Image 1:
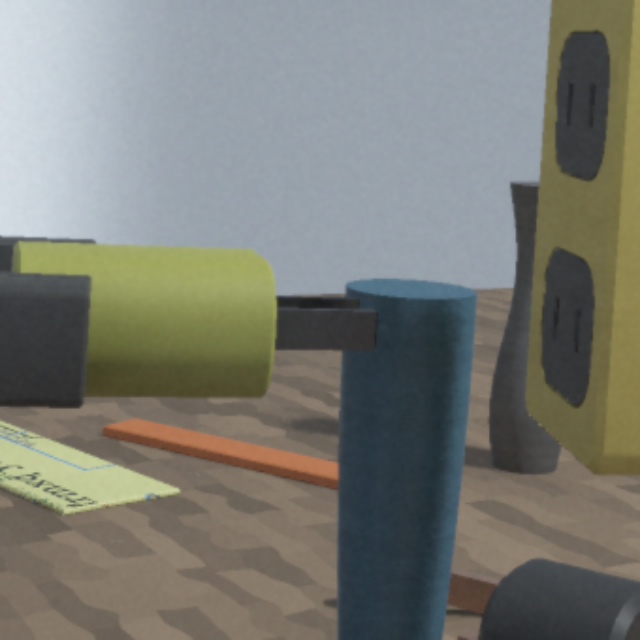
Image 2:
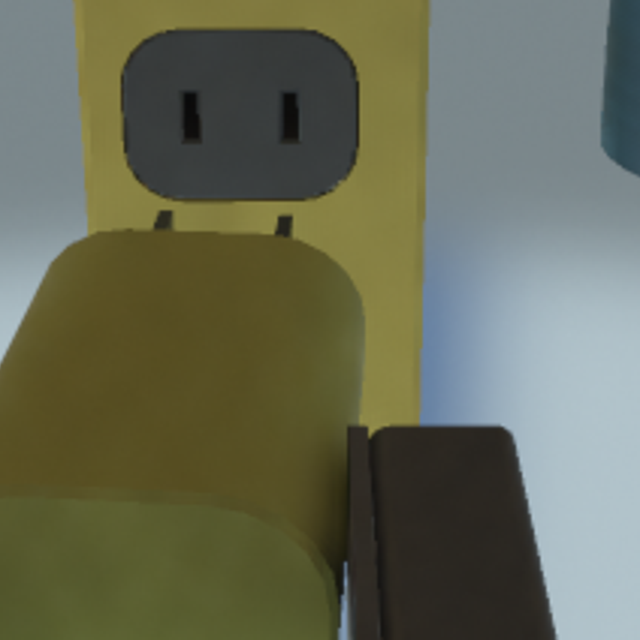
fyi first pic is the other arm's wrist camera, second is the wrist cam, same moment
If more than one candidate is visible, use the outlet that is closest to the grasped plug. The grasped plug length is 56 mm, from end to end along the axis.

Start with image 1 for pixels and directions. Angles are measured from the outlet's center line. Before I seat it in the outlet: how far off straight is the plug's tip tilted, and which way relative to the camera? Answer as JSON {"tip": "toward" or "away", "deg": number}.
{"tip": "away", "deg": 5}

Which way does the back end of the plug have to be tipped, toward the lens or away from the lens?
Away from the lens

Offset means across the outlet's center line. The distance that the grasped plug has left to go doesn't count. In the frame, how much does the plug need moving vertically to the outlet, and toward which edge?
1 mm, toward the top edge
